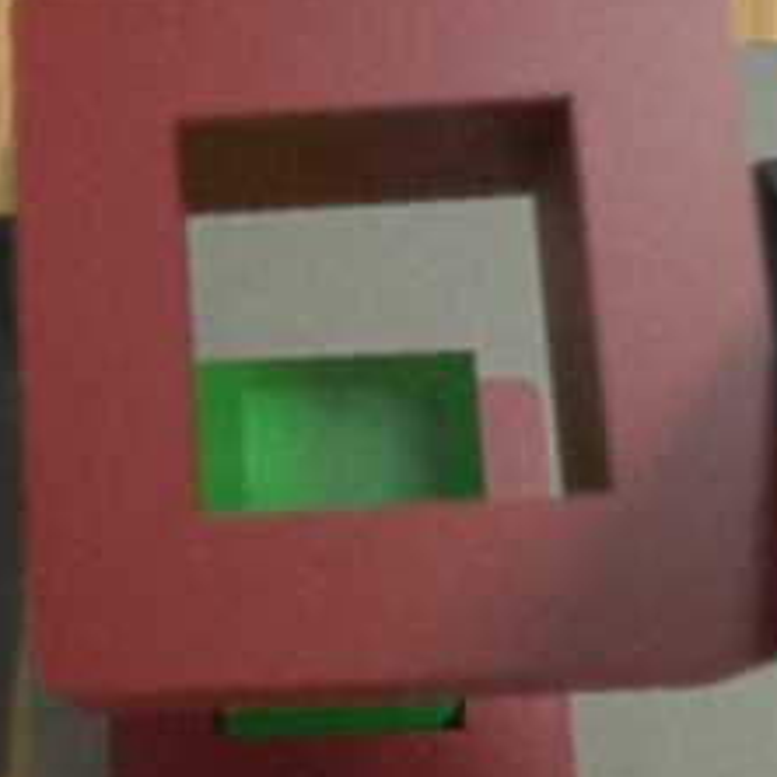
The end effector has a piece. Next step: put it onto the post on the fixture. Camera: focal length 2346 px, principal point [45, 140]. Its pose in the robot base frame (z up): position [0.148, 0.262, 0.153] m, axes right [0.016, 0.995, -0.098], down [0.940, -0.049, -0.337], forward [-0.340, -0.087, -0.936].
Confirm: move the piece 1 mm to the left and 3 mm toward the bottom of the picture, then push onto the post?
Not yet. Tilt the piece's back end 3° toward the top of the picture, pivoting on its lower end. Then make that move, and guide it straight on.
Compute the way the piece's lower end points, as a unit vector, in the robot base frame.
[-0.06, 0.00, -1.00]
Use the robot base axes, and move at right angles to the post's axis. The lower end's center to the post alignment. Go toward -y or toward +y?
-y
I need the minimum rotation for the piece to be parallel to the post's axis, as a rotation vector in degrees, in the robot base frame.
[0, -3, 0]
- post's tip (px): [344, 483]
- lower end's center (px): [371, 376]
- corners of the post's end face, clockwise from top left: [241, 391], [435, 384], [450, 578], [250, 585]
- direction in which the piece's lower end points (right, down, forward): [0.09, 0.28, 0.95]
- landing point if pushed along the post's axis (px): [366, 415]
